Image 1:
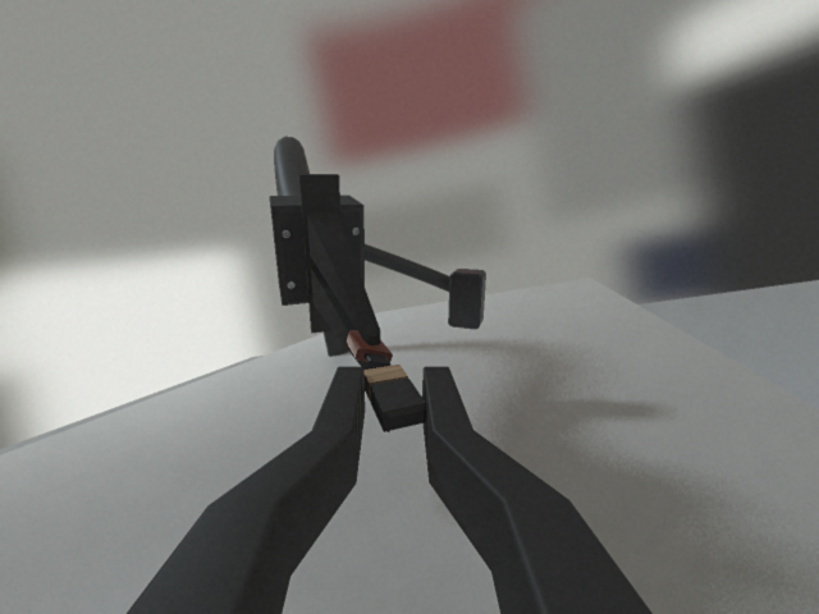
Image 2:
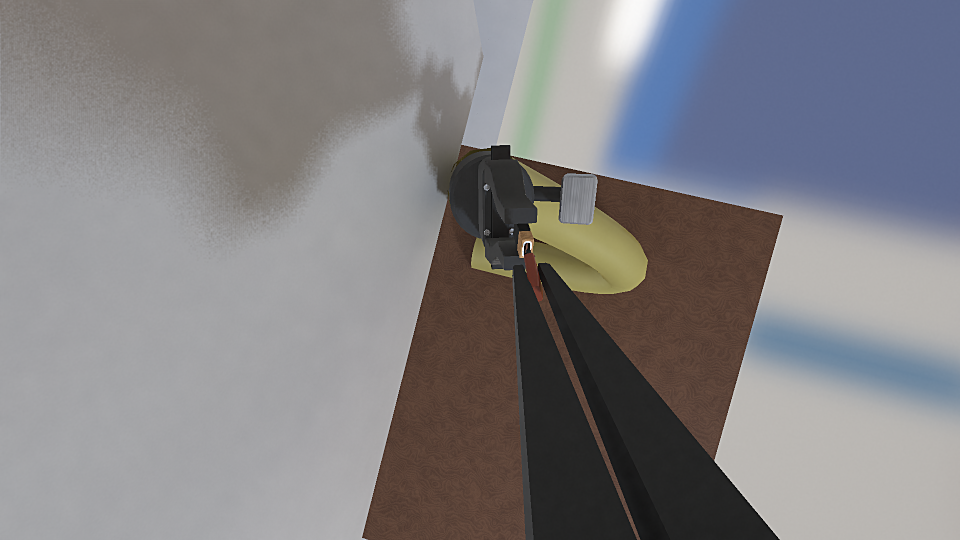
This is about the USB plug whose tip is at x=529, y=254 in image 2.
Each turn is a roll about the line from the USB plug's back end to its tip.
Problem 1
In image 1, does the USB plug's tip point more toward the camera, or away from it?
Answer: Toward
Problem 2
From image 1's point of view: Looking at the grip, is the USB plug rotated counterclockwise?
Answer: No
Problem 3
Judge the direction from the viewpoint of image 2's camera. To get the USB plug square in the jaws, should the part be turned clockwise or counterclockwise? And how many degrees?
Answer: Clockwise, 19°
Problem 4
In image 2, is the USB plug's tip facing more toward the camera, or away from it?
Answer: Away
